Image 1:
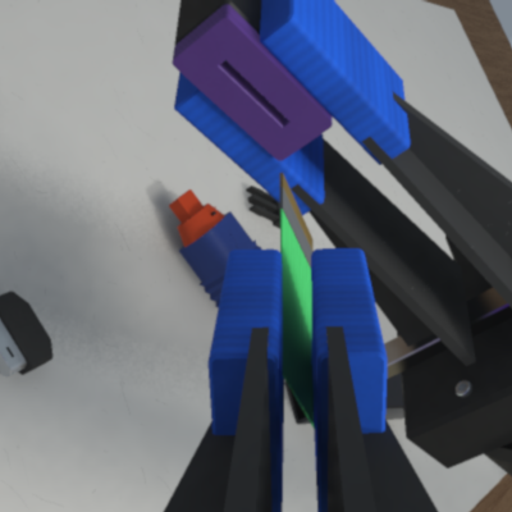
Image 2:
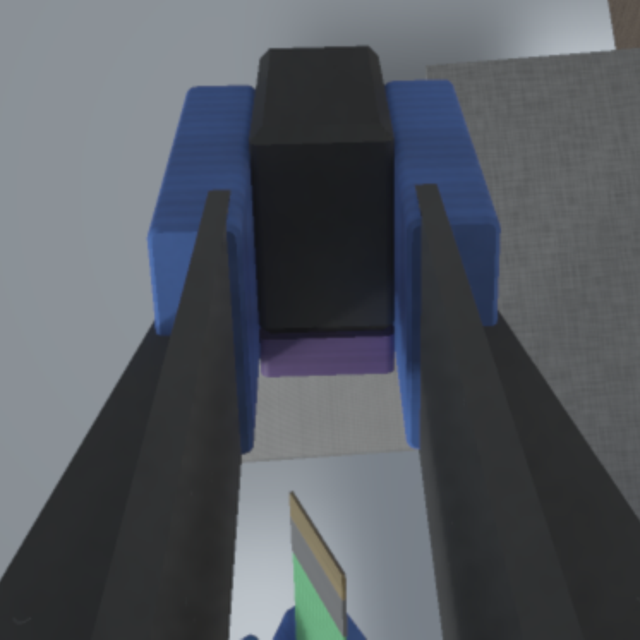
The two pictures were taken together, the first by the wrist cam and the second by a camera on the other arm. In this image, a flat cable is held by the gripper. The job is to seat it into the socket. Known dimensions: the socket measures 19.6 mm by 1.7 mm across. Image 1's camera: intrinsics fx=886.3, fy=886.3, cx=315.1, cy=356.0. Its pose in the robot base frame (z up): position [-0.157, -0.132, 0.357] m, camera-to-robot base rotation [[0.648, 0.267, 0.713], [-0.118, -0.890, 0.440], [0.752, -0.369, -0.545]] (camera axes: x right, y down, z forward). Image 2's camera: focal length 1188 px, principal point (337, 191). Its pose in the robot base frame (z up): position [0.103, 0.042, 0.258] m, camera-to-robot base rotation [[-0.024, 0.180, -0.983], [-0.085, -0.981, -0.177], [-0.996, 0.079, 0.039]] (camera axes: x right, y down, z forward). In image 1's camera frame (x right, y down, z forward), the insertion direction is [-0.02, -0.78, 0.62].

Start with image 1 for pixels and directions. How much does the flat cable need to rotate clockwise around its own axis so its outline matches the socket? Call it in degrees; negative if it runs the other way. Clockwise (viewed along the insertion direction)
-22

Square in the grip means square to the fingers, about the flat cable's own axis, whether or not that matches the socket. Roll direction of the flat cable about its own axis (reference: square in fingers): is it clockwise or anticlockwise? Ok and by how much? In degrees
Anticlockwise, 18°

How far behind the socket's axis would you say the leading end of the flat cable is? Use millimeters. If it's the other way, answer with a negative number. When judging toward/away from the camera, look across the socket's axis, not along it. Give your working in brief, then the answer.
Image 1: leading end at (296, 207), socket at (255, 94)
Image 2: leading end at (316, 530), socket at (326, 306)
Let g be the gap along the axis, d the offset away from image 1's camera, and s the offset to the right in image 1
s ≈ 8.7 mm
In image 1 it looks 20.8 mm out along the axis: 0.58 g + 0.82 d - 0.03 s = 20.8
In image 2 it looks 29.2 mm out along the axis: 0.88 g + 0.35 d + 0.32 s = 29.2
Solving: g = 27.6 mm, d = 6.2 mm
Answer: 6.2
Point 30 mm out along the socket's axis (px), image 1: (252, 190)
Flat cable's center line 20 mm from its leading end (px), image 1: (298, 281)
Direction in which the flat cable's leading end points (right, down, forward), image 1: [-0.02, -0.78, 0.62]
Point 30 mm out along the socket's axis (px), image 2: (331, 495)
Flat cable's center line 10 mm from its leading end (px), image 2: (318, 591)
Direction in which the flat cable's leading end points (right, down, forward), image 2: [-0.02, -0.92, -0.39]
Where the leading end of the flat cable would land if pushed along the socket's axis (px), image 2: (309, 348)
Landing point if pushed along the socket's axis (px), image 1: (295, 120)
